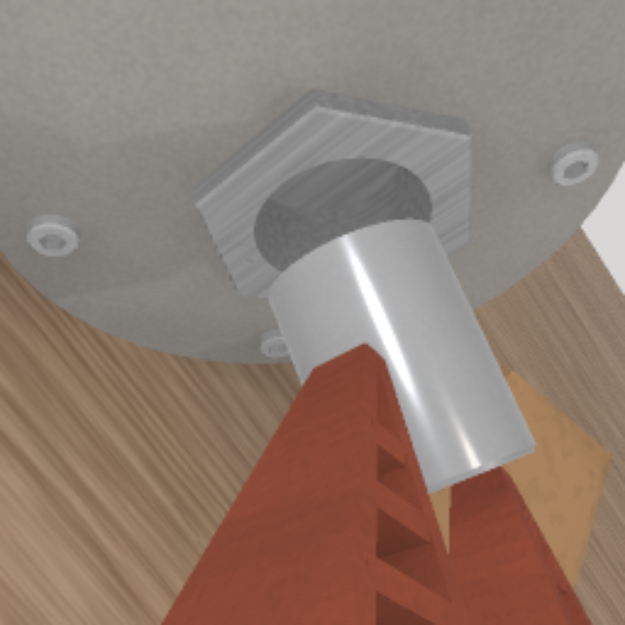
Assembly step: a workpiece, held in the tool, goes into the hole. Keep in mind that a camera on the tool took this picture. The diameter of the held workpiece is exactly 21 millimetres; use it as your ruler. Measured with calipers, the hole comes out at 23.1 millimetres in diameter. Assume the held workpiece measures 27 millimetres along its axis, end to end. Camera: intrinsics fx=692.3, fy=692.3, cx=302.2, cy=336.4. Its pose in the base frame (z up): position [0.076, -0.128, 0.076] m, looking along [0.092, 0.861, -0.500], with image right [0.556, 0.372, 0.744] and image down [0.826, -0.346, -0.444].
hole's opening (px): (343, 226)
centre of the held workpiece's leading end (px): (351, 268)
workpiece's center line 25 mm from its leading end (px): (437, 467)
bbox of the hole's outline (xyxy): [254, 158, 431, 281]
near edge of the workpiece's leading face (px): (349, 233)
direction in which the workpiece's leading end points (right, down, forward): [-0.36, -0.89, 0.27]
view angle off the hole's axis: 49°
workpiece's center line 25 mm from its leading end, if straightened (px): (395, 464)

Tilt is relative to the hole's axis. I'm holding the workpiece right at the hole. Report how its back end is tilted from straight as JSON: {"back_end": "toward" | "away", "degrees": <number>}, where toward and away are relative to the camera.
{"back_end": "away", "degrees": 18}

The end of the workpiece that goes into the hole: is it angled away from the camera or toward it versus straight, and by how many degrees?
Toward the camera, 18°

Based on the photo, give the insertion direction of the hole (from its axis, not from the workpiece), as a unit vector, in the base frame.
[-0.71, 0.70, 0.00]

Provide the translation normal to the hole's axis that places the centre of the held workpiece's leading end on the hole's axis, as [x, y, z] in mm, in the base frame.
[1.9, 1.9, -1.3]

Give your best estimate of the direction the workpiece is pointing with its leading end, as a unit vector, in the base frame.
[-0.91, 0.41, 0.00]

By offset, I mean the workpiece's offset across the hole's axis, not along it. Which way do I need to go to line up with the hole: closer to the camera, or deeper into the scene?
Deeper into the scene.

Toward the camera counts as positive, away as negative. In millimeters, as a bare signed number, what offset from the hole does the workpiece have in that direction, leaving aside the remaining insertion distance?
3.0
